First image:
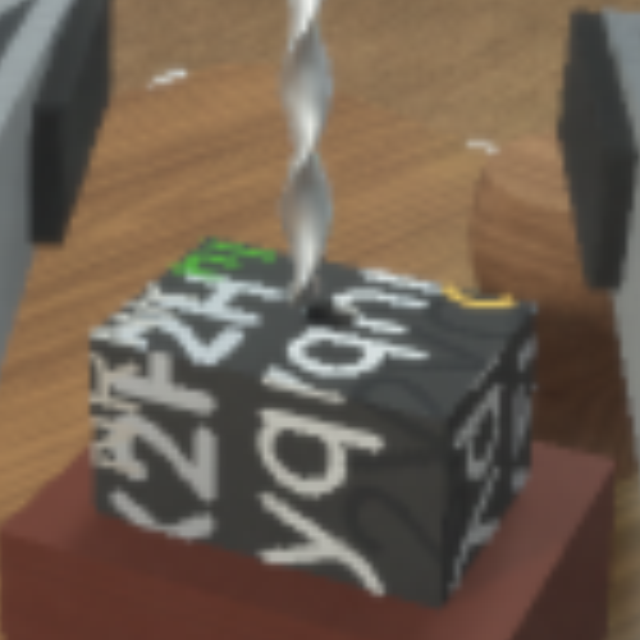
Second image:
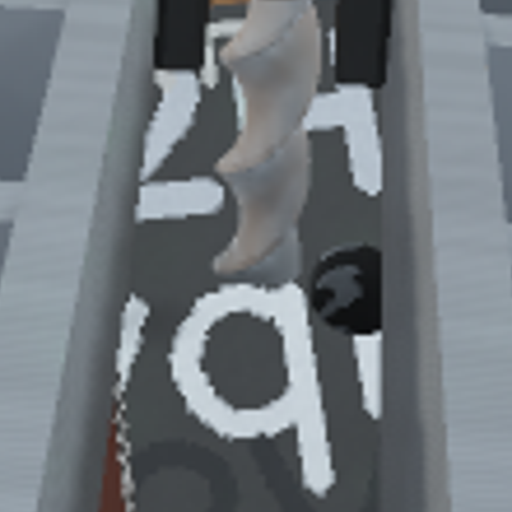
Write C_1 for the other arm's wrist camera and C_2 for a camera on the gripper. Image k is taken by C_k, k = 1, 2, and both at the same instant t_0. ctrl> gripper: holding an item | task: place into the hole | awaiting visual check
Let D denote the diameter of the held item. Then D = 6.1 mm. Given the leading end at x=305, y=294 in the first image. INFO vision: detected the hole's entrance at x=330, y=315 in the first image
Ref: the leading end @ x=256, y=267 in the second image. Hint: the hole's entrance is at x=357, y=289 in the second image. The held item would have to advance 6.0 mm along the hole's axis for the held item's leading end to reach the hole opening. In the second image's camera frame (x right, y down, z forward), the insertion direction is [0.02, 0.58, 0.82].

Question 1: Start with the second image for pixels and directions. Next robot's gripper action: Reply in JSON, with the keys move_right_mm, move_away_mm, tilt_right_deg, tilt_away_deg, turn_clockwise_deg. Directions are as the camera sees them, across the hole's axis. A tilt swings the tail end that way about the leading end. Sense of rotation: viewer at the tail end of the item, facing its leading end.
{"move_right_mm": 7.1, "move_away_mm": 2.0, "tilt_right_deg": 0, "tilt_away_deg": 0, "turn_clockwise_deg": 0}
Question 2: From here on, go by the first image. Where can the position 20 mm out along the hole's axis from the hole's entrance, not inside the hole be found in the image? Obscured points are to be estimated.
x=331, y=160
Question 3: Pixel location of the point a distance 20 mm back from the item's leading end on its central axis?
x=304, y=134
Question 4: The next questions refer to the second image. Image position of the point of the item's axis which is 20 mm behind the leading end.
x=265, y=136
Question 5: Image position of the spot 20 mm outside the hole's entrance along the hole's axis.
x=376, y=165
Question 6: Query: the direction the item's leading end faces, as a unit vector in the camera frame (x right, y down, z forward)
[0.02, 0.58, 0.81]
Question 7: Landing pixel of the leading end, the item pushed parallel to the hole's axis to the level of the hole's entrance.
x=253, y=302
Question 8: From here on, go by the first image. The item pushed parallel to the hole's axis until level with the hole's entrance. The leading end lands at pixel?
x=305, y=341
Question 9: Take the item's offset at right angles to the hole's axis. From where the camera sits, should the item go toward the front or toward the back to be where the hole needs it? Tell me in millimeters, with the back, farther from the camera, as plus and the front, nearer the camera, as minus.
+6.8 mm
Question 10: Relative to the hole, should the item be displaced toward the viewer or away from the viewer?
Away from the viewer
